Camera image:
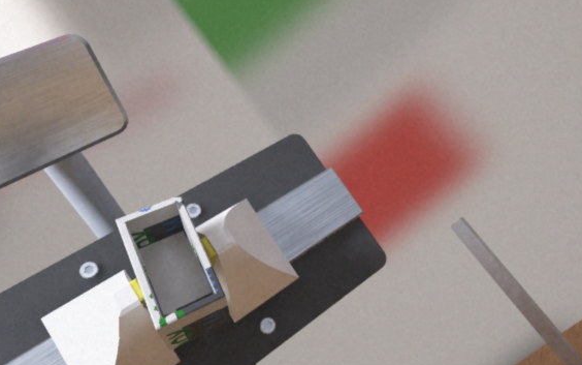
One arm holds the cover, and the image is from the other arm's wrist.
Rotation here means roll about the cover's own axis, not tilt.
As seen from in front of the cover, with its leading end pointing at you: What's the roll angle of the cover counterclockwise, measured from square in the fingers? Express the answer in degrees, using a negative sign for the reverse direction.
-9.1
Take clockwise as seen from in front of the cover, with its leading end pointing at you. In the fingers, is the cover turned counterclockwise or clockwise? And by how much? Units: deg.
9.1° clockwise
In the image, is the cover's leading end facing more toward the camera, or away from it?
Toward
